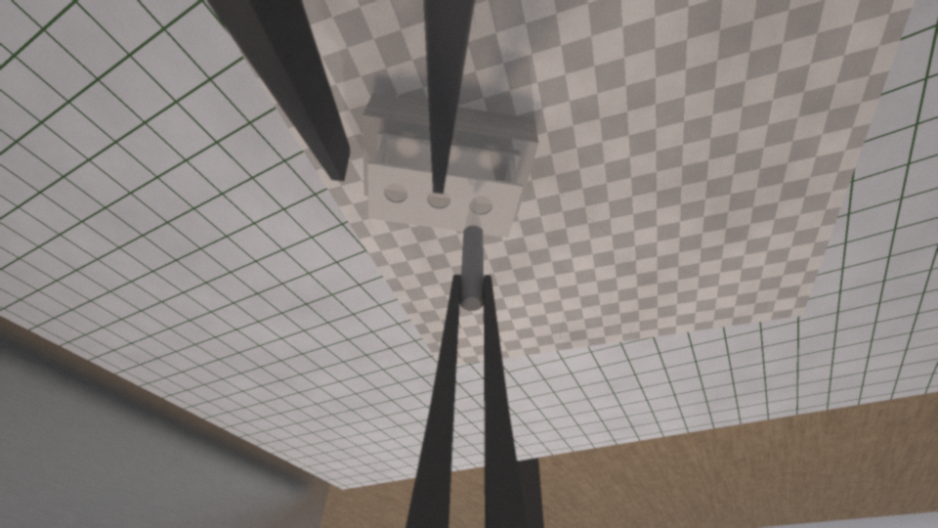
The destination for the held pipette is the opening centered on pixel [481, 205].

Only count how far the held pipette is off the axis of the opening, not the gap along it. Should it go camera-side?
No.
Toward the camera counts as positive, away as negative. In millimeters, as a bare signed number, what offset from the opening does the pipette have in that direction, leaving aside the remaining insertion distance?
7
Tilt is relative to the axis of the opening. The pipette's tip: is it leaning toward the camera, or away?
away
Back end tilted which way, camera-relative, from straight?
Toward the camera.
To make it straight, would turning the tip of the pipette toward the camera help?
Yes
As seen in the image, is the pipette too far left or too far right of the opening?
Too far left
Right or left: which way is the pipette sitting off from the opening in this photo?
left
